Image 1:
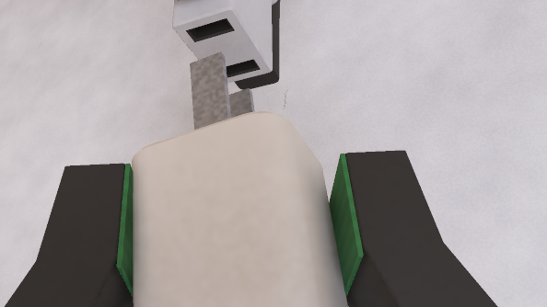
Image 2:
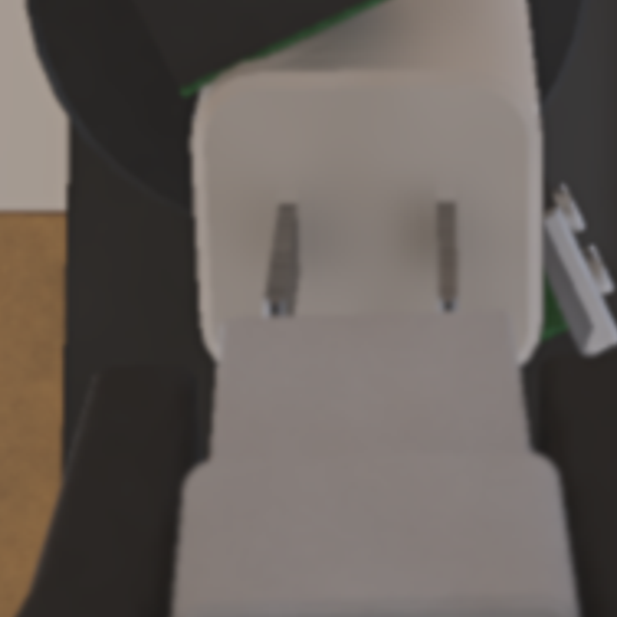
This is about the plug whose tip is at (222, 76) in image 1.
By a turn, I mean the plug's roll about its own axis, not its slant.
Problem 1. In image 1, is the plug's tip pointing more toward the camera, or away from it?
Away
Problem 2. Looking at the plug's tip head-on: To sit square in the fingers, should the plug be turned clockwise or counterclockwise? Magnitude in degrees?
Counterclockwise, 23°
